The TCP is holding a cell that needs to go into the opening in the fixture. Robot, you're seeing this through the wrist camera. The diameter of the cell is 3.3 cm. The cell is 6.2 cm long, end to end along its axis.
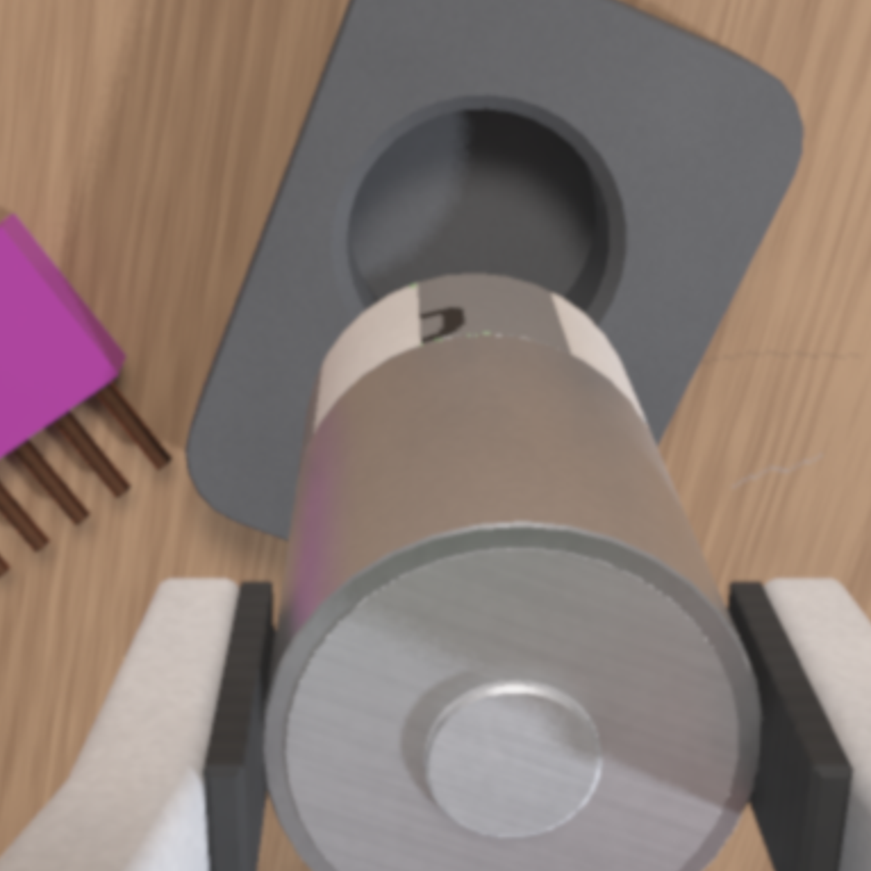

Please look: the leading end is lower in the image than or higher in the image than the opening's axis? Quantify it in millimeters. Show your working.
Leading end at [470, 434], opening at [479, 247]
Gap along the axis ≈ 61.9 mm
Pushed straight in, it lands at [445, 279]
Its miss has a component of 32.2 px down in the image
Scale that way ≈ 7.3 px/mm
Offset = 32.2 / 7.3 = 4.4 mm
Final answer: 4.4 mm lower
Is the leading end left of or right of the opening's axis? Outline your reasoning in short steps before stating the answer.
Leading end at [470, 434], opening at [479, 247]
Gap along the axis ≈ 61.9 mm
Pushed straight in, it lands at [445, 279]
Its miss has a component of 33.4 px left
Scale that way ≈ 7.39 px/mm
Offset = 33.4 / 7.39 = 4.5 mm
Final answer: left
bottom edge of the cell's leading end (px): [466, 581]
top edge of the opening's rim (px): [482, 111]
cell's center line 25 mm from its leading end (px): [483, 534]
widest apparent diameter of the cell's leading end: 328 px
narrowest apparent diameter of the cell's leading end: 306 px
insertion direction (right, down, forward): [-0.01, -0.41, 0.91]
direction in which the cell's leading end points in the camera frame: [0.00, -0.42, 0.91]
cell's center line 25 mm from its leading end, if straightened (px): [485, 532]
